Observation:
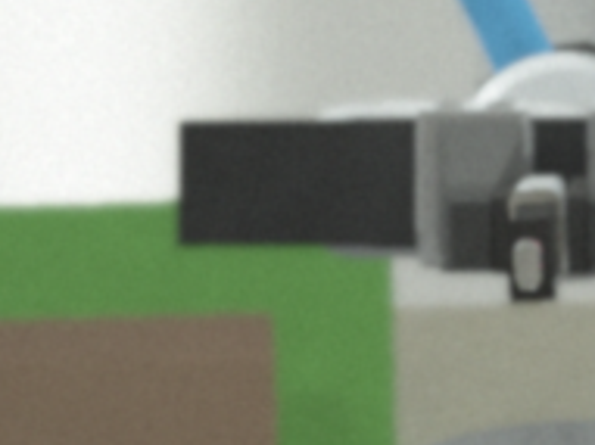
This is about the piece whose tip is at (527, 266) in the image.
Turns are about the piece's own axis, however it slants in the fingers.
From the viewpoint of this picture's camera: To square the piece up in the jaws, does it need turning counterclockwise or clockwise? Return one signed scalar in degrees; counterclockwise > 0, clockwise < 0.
-3.8
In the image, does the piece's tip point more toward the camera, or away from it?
Toward
